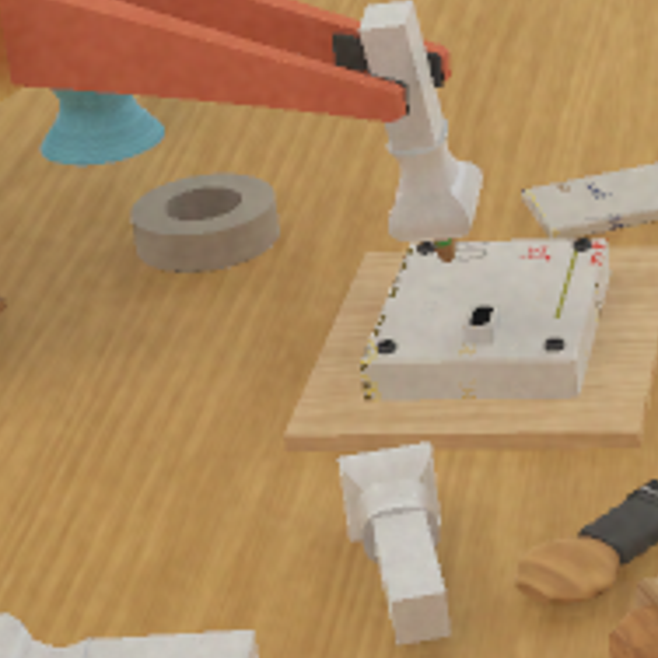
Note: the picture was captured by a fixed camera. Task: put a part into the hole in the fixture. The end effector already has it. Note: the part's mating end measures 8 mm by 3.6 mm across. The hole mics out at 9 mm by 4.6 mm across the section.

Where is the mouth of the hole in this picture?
[481, 315]
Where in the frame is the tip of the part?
[449, 254]
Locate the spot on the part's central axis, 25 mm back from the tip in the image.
[425, 165]
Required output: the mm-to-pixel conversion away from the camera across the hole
2.0
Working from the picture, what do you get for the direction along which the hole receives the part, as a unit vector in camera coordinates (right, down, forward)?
[0.08, 0.91, 0.41]
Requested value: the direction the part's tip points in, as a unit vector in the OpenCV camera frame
[0.18, 0.83, 0.53]
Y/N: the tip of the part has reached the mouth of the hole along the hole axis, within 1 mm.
no
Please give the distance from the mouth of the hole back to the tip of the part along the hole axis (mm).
16
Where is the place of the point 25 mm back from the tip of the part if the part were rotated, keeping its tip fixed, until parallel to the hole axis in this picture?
[438, 156]
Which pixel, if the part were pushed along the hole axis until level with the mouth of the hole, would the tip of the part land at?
[456, 313]
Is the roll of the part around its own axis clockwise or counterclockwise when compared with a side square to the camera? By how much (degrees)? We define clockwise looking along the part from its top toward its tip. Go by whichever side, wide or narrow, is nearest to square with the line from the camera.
Can't tell exactly from this view: probably between 59 deg clockwise and 11 deg clockwise. A closer look or another angle would help.
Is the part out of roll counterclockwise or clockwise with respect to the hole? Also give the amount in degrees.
Hard to tell from this view: probably between 29 deg clockwise and 19 deg counterclockwise. I'd look again from closer, or from another side.
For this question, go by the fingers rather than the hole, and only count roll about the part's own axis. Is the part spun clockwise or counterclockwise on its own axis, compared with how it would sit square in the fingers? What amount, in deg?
Can't tell exactly from this view: somewhere between 10 deg clockwise and 37 deg counterclockwise. A closer look or another angle would help.
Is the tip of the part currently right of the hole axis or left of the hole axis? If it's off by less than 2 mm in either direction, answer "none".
left
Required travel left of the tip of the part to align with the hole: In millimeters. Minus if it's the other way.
-6
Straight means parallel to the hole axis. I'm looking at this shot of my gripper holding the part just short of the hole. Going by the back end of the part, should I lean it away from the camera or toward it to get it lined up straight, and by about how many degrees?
Away from the camera, 7°
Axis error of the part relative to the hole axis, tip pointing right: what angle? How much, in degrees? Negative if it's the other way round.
7
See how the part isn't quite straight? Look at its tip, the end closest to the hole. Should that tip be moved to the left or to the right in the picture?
Left
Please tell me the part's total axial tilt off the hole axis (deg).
10
